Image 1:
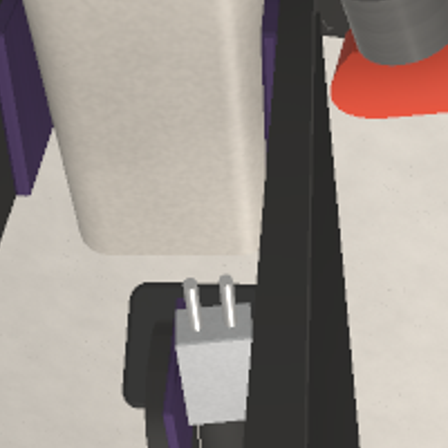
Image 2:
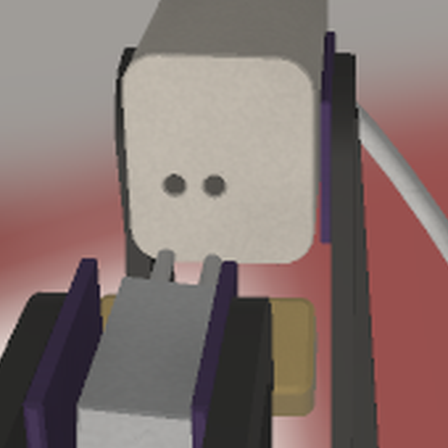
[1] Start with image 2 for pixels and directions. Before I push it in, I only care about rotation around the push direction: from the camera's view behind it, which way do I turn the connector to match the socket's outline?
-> Counterclockwise
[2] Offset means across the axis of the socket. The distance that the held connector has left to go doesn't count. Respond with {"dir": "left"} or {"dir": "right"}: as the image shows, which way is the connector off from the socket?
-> {"dir": "right"}
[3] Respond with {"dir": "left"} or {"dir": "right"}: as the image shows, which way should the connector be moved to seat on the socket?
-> {"dir": "left"}
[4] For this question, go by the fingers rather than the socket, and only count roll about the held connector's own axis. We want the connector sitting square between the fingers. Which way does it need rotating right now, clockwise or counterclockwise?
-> It needs rotating counterclockwise, by 6°.
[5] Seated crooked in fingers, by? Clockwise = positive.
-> +6°
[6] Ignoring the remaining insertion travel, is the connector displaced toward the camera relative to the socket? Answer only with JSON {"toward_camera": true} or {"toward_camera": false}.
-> {"toward_camera": true}
